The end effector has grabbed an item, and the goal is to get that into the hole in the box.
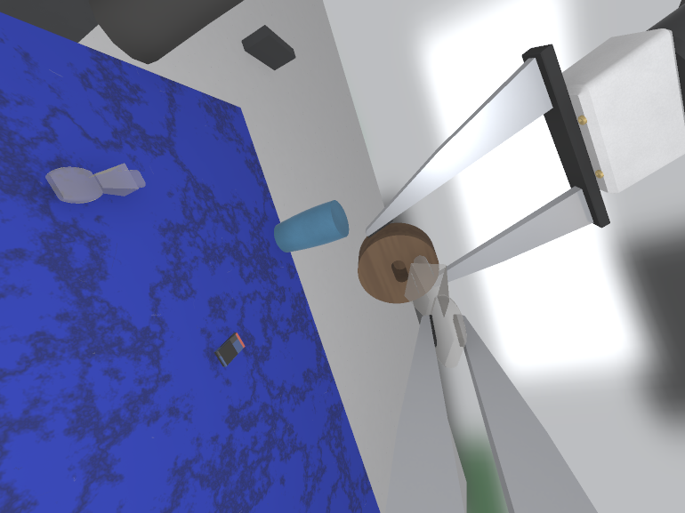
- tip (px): (418,266)
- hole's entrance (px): (400,271)
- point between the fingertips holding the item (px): (442,317)
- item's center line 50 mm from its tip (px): (441,320)
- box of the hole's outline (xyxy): [391, 260, 408, 282]
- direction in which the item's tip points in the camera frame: [-0.06, -0.56, 0.82]
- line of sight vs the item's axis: 36 degrees
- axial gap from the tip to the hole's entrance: 1.7 mm
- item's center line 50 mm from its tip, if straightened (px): (430,319)
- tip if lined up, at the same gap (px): (400,273)
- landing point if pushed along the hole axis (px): (418,264)
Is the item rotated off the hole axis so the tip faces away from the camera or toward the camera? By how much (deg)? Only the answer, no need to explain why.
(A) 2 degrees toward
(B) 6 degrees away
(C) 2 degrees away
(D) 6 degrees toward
A
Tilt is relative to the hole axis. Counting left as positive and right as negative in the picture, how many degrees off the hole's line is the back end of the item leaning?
-6°
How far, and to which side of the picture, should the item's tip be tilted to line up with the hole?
6° to the right
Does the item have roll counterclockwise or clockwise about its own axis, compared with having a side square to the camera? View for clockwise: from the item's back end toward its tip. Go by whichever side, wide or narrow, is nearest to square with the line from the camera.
clockwise
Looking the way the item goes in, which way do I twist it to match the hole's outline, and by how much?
Counterclockwise, 26°
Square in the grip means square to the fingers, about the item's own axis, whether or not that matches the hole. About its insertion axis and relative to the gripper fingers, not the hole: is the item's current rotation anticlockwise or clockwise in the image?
clockwise
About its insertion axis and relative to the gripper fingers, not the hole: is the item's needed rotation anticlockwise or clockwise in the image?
anticlockwise
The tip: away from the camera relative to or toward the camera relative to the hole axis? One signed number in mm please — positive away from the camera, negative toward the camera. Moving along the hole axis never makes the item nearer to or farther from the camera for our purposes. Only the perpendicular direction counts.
-2.5
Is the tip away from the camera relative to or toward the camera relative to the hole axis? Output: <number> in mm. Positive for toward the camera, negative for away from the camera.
2.5
